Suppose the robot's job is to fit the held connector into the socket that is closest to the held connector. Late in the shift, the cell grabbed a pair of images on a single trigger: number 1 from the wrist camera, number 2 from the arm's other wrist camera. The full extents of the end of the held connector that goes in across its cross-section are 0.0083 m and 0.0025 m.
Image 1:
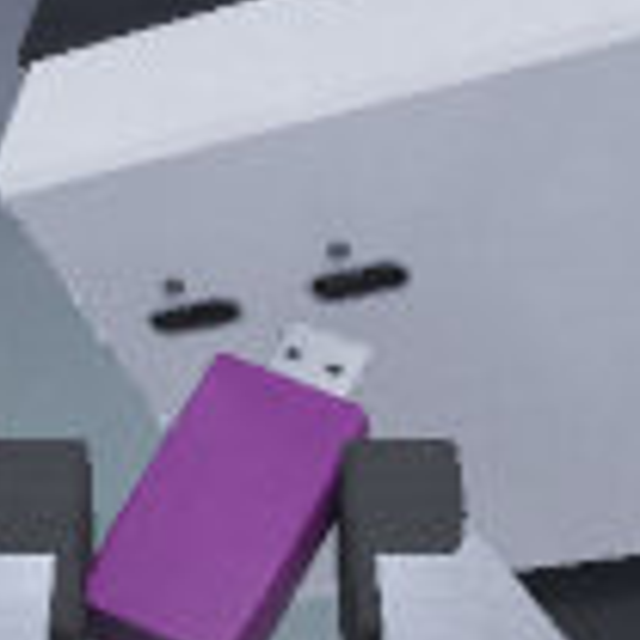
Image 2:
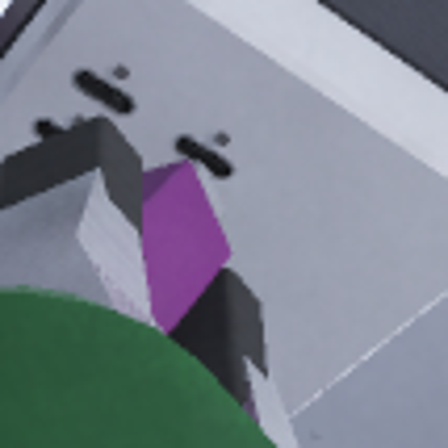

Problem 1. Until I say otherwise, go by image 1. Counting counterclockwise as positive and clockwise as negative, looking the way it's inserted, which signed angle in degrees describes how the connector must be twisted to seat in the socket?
26°
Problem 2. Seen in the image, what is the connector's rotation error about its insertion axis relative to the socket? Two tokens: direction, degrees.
clockwise 26
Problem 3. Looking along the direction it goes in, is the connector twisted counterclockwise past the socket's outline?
No.
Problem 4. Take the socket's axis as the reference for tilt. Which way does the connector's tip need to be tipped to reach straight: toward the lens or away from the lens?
Away from the lens, by 10°.
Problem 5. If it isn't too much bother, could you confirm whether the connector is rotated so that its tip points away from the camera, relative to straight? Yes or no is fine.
No
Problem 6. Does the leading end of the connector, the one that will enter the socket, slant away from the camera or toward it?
toward
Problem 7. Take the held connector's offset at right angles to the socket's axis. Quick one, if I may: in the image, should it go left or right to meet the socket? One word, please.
right
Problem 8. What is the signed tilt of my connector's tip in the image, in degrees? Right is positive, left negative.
16°
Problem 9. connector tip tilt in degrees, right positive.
16
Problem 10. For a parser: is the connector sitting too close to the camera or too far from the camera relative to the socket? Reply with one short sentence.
It is too close to the camera.
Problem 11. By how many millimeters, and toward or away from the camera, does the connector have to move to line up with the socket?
2 mm away from the camera.
